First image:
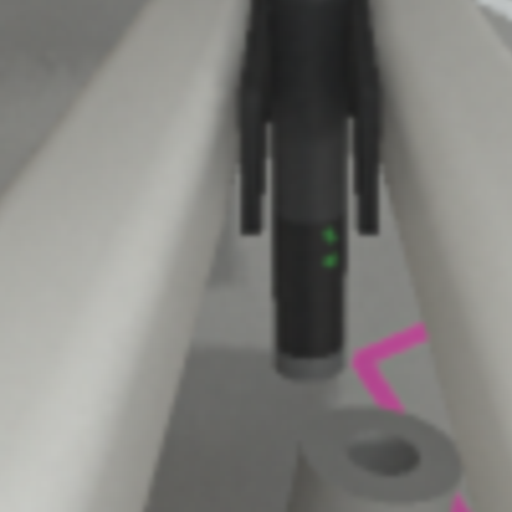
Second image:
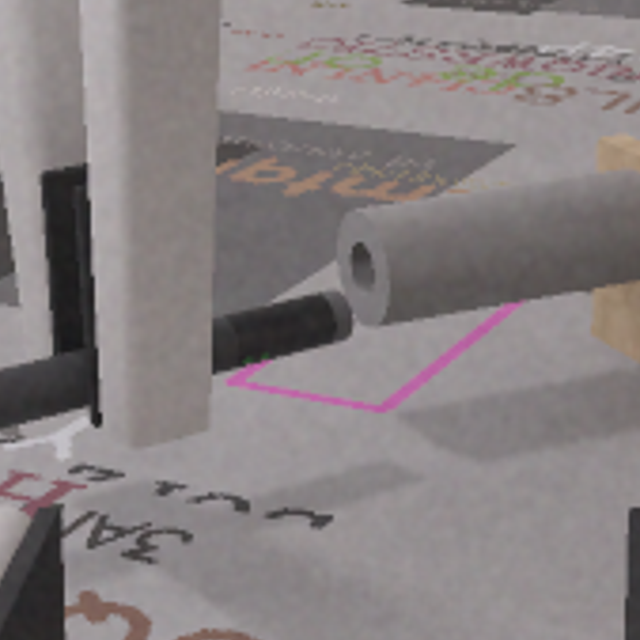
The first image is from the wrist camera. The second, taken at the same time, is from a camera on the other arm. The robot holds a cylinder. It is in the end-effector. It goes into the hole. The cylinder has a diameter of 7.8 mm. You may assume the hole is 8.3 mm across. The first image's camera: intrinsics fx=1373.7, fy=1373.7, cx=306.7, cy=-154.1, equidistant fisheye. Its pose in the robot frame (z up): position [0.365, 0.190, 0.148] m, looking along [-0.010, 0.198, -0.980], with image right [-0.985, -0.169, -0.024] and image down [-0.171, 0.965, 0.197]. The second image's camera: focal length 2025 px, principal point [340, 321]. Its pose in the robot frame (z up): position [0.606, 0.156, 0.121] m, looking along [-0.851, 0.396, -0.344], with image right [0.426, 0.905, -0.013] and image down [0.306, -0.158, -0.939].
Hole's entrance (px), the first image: [382, 452]
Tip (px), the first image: [309, 363]
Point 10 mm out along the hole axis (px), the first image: [400, 380]
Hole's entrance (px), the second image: [362, 268]
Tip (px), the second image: [337, 315]
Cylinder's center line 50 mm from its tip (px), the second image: [28, 392]
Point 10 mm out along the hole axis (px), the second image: [302, 278]
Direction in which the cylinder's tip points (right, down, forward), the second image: [0.82, -0.21, 0.53]
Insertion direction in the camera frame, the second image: [0.90, -0.16, 0.40]
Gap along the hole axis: 8.8 mm
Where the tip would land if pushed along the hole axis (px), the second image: [391, 305]
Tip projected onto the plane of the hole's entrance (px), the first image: [296, 426]
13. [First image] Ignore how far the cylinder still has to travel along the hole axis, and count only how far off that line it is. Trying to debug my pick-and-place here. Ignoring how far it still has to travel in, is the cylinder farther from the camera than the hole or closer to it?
Farther
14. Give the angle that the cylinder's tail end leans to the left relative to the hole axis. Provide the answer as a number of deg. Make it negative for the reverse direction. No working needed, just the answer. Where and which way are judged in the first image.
10
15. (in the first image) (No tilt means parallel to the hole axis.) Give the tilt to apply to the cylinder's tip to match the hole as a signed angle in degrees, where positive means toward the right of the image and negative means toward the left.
-10°
